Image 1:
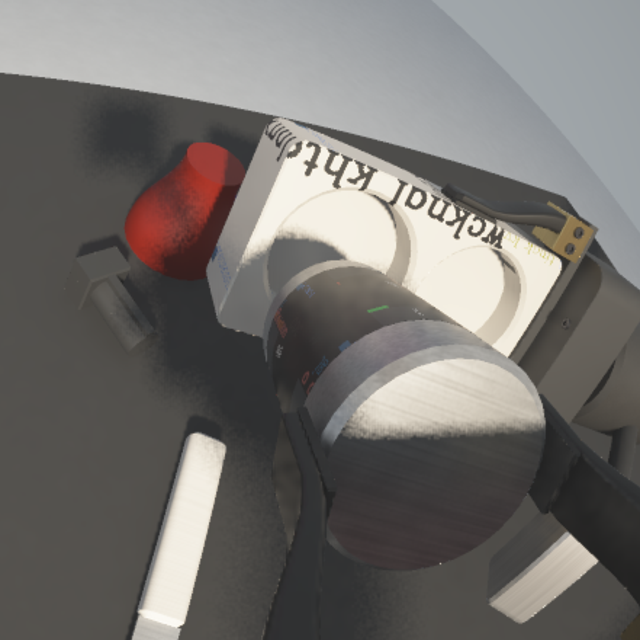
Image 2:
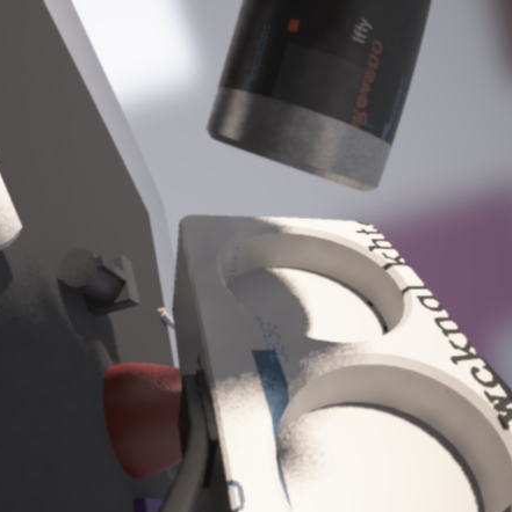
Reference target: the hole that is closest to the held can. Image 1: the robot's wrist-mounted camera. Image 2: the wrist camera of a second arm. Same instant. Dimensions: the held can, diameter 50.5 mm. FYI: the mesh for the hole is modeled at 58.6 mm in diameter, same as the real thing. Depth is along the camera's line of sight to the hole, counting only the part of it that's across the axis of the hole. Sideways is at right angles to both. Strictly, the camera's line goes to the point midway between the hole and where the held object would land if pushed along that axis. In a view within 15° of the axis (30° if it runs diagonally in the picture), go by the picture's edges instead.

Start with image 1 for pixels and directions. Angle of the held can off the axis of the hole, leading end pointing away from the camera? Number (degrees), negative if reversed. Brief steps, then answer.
If it were straight, the held can would be seen about 38° from end-on
It's seen about 21° from end-on
Its rear end leans 38 - 21 = 17° toward the camera, so its leading end points away from the camera
=> 17
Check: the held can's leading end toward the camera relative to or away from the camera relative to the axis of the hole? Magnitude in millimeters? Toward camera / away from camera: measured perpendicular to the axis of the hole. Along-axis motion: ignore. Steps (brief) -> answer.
Image 1: leading end at [336, 333], hole at [343, 265]
Image 2: leading end at [290, 162], hole at [317, 273]
Let g be the gap along the axis, d the offset away from image 1's camera, and s the offset to the right in image 1
s ≈ -14.8 mm
In image 1 it looks 17.3 mm out along the axis: 0.54 g + 0.84 d + 0.05 s = 17.3
In image 2 it looks 28.0 mm out along the axis: 0.87 g - 0.5 d - 0.06 s = 28.0
Solving: g = 31.8 mm, d = 1.1 mm
=> 1.1 mm away
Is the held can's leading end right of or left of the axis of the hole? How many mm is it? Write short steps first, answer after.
Leading end at [336, 333], hole at [343, 265]
Gap along the axis ≈ 31.9 mm
Pushed straight in, it lands at [311, 288]
Its miss has a component of 38.6 px left
Scale that way ≈ 2.62 px/mm
Offset = 38.6 / 2.62 = 14.7 mm
=> 14.7 mm left
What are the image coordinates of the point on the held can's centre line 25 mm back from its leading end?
[355, 358]
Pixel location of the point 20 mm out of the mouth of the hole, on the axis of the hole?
[360, 291]
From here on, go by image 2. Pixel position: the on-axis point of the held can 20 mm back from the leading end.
[311, 95]
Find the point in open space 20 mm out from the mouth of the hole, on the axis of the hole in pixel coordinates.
[332, 214]
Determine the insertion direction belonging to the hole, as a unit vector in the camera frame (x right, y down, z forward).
[-0.04, 0.83, 0.56]
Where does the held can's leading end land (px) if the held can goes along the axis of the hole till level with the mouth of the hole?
[272, 259]
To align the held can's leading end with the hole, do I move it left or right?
right
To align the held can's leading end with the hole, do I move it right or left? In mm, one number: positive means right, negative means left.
14.7
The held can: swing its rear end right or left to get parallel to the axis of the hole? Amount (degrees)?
7° left
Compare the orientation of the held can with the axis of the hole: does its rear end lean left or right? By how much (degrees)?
7° right
